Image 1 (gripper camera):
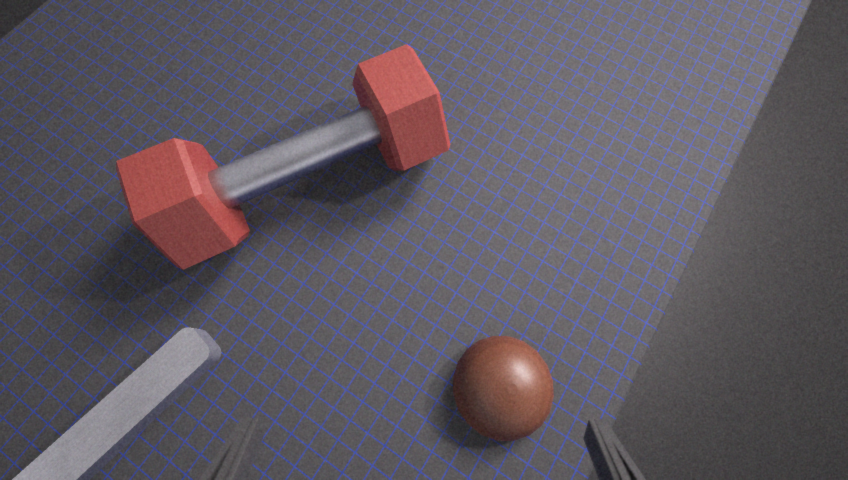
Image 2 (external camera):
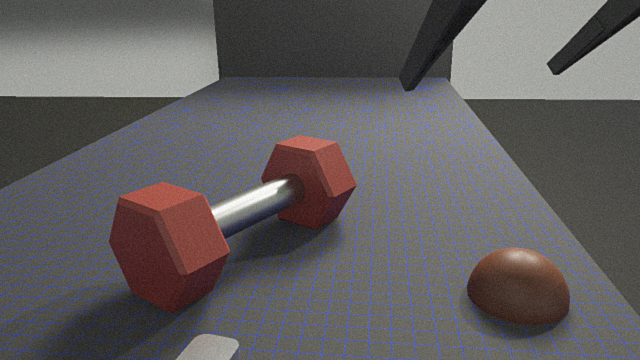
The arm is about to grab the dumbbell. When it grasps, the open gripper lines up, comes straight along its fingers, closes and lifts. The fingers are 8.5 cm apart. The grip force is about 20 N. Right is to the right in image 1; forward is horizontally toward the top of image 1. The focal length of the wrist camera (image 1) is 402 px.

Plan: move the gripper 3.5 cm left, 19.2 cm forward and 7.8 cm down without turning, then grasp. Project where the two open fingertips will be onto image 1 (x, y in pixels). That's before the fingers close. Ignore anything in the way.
(292, 52) and (436, 53)

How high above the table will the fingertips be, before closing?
5.7 cm

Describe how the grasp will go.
It slips out of the fingers as they lift.

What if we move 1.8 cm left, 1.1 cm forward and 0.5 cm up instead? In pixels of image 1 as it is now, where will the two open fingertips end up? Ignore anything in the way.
(190, 384) and (519, 386)

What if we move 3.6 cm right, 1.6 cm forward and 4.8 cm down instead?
(407, 365) and (626, 366)

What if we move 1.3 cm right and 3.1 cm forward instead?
(321, 307) and (618, 308)

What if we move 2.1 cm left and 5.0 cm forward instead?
(211, 245) and (495, 246)
